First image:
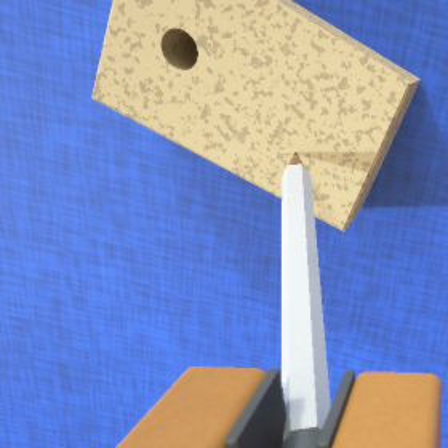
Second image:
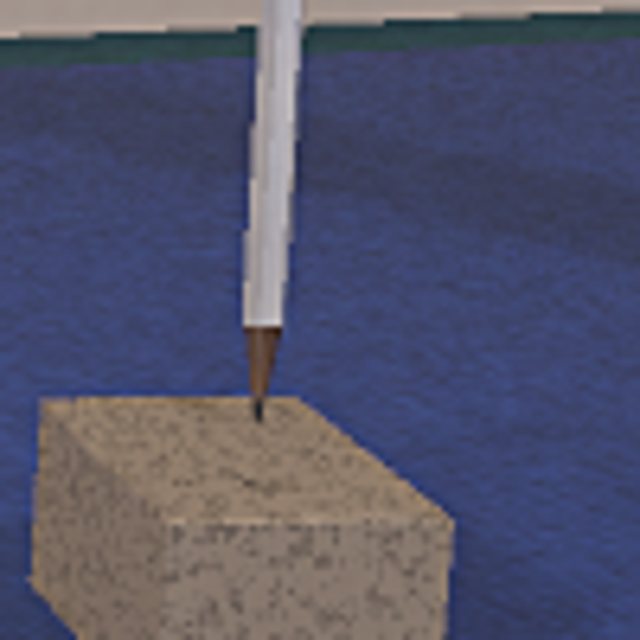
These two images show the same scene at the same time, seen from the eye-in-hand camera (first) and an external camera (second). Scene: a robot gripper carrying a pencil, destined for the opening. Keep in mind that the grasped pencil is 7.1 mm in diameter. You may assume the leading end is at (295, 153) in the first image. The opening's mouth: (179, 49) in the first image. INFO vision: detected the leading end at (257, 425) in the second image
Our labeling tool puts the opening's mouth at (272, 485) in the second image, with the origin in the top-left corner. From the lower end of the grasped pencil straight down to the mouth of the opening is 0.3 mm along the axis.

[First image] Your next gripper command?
Swing the pencil's rear end 15° up in the image and 11° away from the camera, pivoting on its leading end. Shift the pencil 28.1 mm up in the image and 21.6 mm away from the camera. Then slide it straight in.
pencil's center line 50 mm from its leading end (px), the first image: (299, 244)
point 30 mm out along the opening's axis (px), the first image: (116, 47)
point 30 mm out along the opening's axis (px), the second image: (287, 292)
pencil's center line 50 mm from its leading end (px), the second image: (276, 115)
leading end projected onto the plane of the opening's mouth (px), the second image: (257, 426)
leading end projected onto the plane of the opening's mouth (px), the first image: (295, 153)
